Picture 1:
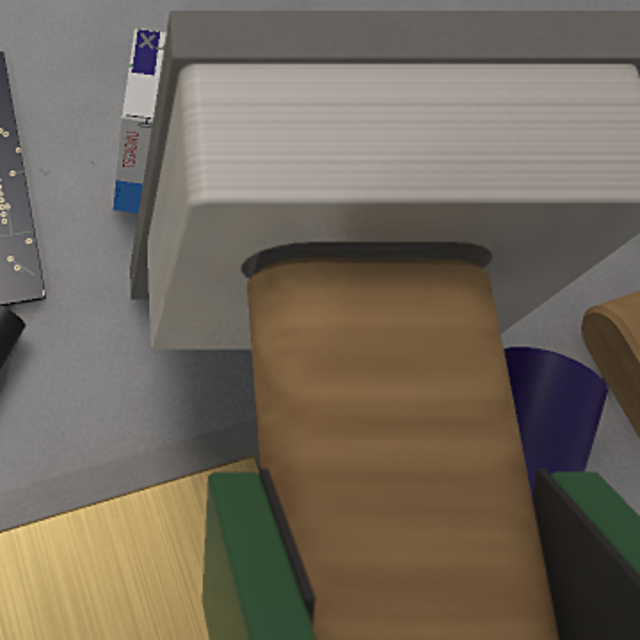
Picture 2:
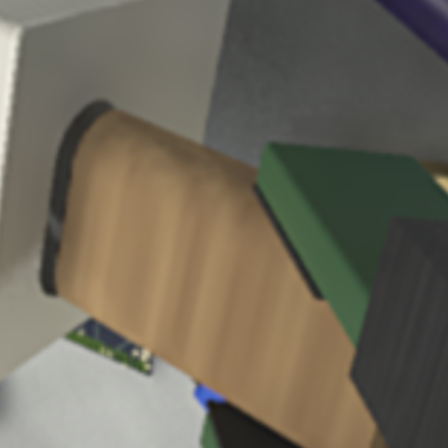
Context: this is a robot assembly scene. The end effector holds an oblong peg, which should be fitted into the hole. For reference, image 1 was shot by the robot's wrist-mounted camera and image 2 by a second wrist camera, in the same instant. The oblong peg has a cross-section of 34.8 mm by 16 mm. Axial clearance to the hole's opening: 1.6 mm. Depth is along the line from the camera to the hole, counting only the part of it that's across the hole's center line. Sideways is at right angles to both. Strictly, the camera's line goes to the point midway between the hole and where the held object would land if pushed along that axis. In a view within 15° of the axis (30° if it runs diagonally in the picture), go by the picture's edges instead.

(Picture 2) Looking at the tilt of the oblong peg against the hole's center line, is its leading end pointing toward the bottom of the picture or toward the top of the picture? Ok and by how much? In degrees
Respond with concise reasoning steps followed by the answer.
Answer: Leading end at (88, 203)
30 mm back along its center line: (253, 289)
If it were straight, that would be at (254, 287)
The difference has a component of 1.8 px toward the bottom of the picture
At about 6.96 px/mm, that's 1.8 / 6.96 = 0.3 mm
Its rear end leans asin(0.3 / 30) = 1° that way, so its leading end points toward the top of the picture
Answer: up, 1°
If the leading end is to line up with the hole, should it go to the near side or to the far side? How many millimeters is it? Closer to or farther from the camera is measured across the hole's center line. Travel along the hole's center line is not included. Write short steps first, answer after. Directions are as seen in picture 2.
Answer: Picture 2: leading end at (88, 203), hole at (79, 200)
Picture 1: leading end at (365, 276), hole at (364, 265)
Let g be the gap along the axis, d the offset away from picture 2's camera, and s the offset downward in picture 2
s ≈ -0.2 mm
In picture 2 it looks 1.5 mm out along the axis: 0.88 g + 0.47 d = 1.5
In picture 1 it looks -0.1 mm across the axis (right is positive): -0.78 d - 0.62 s = -0.1
Solving: g = 1.6 mm, d = 0.3 mm
Answer: near side, 0.3 mm
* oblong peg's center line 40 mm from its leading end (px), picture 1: (403, 566)
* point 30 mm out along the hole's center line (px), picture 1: (394, 473)
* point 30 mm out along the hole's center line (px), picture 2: (243, 283)
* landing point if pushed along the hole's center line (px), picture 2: (80, 199)
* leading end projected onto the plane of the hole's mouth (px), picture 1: (364, 266)
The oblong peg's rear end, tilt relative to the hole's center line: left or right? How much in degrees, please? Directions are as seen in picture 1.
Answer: left, 1°
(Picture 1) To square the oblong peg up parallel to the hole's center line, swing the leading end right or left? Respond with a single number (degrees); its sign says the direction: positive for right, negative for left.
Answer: -1
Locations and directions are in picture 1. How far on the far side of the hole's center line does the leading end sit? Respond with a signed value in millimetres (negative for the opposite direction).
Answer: 0.3
